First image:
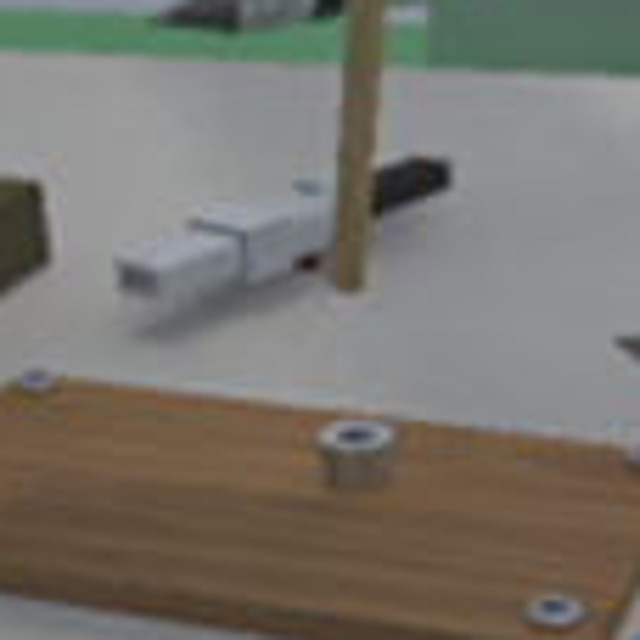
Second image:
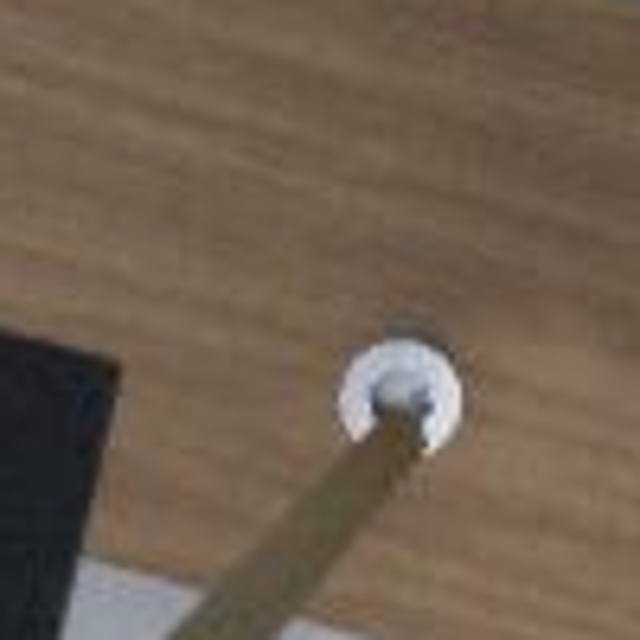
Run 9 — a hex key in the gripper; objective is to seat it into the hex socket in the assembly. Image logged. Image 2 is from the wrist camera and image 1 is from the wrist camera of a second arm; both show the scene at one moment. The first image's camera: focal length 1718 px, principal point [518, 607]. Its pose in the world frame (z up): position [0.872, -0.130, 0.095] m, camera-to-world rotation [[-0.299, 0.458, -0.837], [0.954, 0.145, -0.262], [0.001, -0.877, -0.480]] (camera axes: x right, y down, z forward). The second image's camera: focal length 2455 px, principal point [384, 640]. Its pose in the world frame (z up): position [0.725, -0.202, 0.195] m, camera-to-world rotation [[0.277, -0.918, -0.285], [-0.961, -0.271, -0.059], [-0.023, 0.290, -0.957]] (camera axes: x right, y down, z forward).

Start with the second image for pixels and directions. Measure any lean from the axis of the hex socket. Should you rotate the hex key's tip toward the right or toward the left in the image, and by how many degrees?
Toward the left, 7°
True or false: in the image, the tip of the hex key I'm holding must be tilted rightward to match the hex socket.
False
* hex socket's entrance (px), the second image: [400, 400]
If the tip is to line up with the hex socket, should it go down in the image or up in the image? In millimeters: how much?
1.3 mm down
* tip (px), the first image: [346, 288]
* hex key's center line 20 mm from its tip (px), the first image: [358, 122]
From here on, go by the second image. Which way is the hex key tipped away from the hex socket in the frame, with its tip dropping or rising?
dropping
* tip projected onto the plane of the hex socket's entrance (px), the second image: [403, 383]
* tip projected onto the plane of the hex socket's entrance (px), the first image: [353, 438]
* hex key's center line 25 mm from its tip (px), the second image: [340, 503]
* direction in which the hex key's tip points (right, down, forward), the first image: [-0.12, 0.84, 0.52]
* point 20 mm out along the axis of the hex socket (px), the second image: [395, 458]
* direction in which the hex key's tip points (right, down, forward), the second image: [0.14, -0.24, 0.96]
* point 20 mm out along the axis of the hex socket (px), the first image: [349, 279]
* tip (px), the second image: [399, 437]
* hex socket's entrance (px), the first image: [356, 434]
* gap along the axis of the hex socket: 19.4 mm
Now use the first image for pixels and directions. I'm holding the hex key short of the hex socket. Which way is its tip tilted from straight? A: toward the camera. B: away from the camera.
B
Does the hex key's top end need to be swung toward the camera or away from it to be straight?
The top end needs to be swung away from the camera.
